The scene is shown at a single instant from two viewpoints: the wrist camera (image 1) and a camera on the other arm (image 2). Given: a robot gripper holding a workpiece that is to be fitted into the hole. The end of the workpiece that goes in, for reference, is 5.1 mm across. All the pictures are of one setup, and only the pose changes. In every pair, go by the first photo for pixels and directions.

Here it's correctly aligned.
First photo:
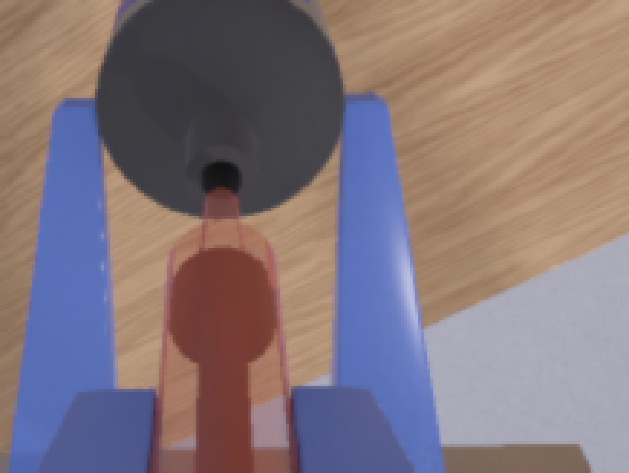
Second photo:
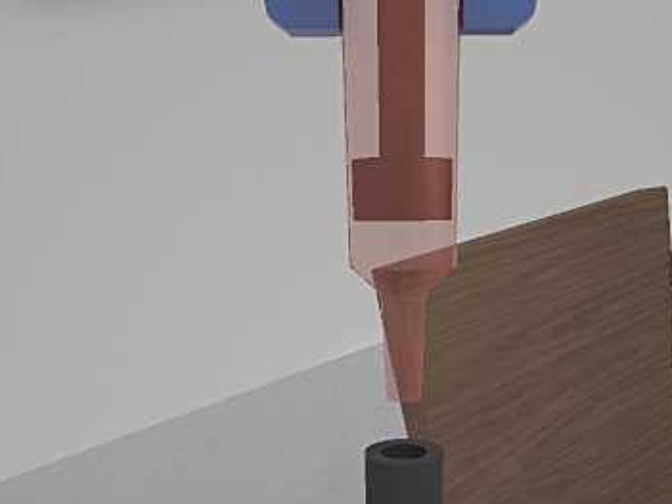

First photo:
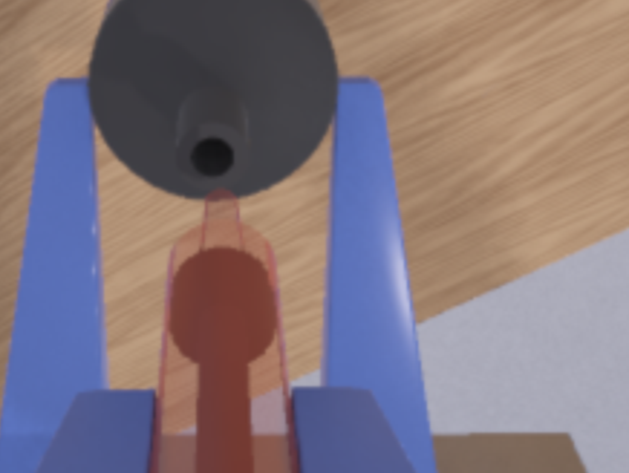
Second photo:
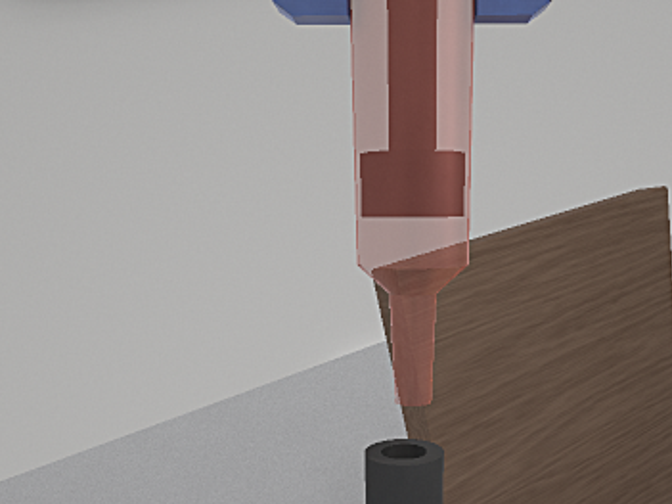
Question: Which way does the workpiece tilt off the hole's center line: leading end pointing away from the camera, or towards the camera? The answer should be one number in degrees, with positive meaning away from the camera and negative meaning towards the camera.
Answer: 0
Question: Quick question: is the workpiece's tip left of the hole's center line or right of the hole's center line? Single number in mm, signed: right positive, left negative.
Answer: 1
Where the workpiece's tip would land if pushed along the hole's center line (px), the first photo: (221, 178)
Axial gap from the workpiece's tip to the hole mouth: 7 mm

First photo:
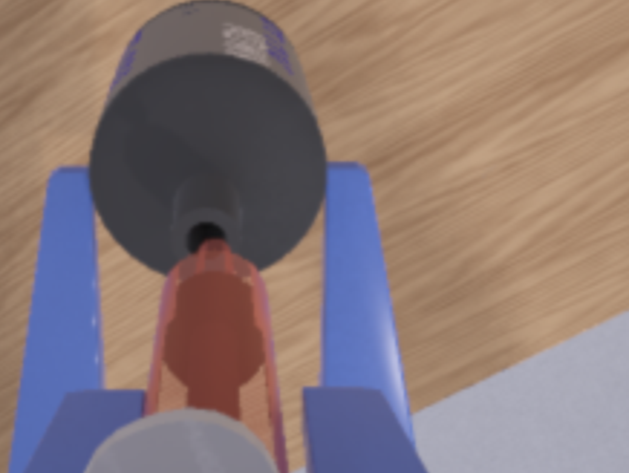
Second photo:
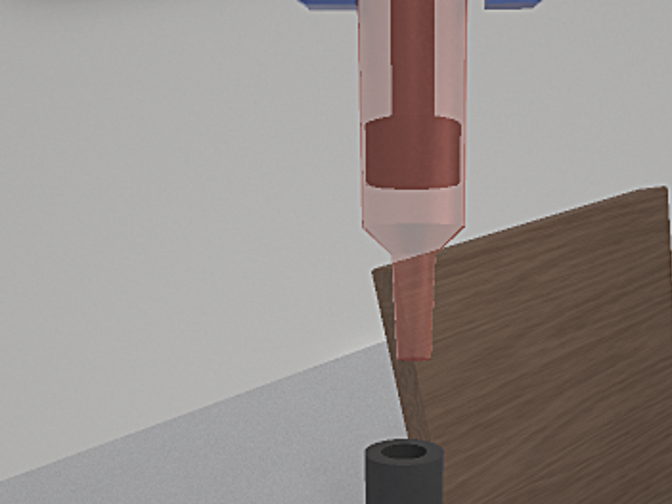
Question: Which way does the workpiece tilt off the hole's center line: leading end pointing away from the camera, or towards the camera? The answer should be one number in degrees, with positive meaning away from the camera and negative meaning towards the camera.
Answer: 6
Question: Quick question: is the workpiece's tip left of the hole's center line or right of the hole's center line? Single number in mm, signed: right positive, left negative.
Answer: 1
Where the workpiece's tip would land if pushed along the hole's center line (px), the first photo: (215, 220)
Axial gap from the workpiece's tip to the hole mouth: 11 mm

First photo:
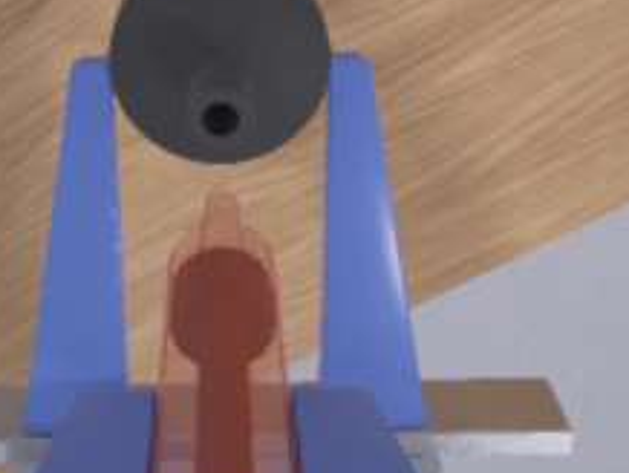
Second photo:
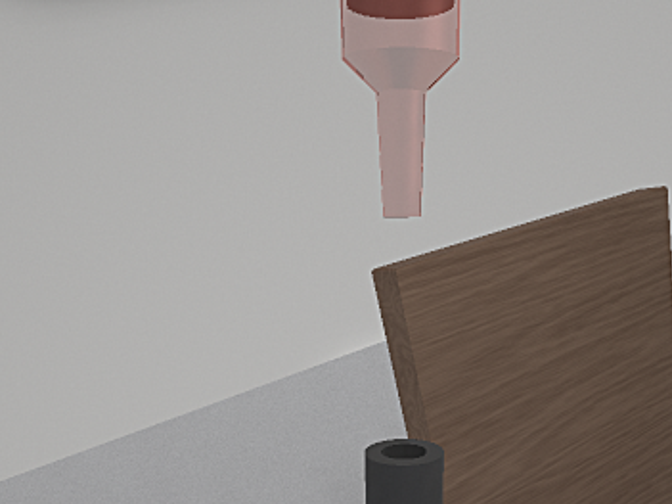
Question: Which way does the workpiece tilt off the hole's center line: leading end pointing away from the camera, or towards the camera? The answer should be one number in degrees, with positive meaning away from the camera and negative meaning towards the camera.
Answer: 0
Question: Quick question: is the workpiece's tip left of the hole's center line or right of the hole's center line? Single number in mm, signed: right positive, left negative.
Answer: 0
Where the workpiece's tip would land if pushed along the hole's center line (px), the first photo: (220, 119)
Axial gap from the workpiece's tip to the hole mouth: 27 mm

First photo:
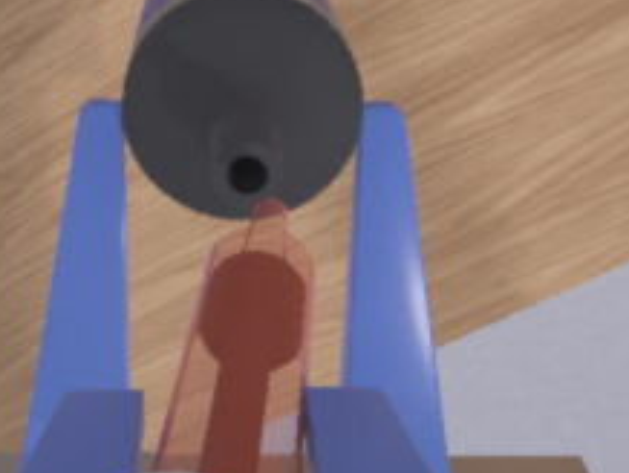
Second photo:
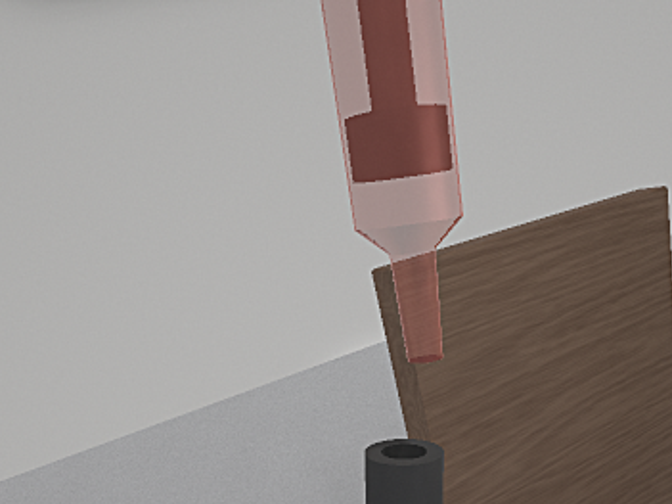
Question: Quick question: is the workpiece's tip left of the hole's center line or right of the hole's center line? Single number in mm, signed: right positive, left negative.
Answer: 3
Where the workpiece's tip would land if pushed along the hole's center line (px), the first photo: (266, 175)
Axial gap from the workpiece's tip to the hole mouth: 11 mm

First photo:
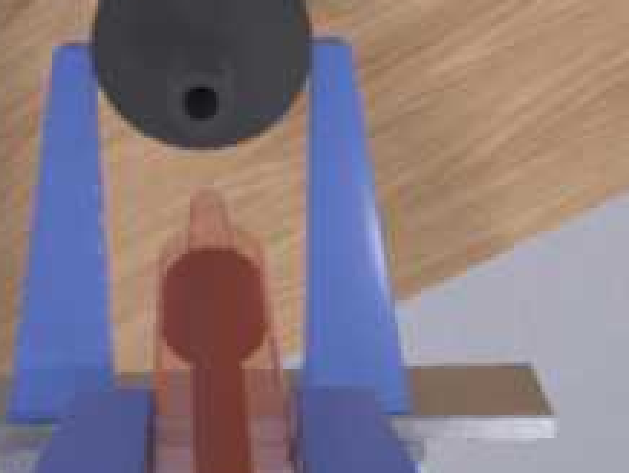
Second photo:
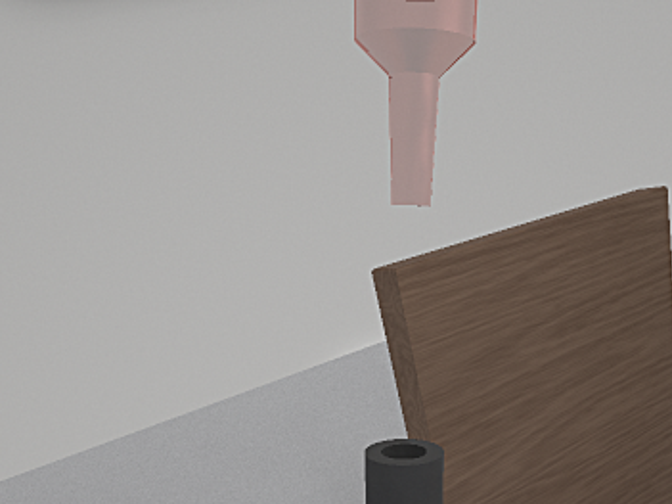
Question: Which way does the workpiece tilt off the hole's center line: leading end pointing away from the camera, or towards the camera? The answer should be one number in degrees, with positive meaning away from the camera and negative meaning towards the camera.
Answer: 0
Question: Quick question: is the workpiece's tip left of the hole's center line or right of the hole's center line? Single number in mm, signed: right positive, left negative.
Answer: 1
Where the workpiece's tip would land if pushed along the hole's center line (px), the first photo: (207, 114)
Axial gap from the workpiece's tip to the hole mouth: 28 mm
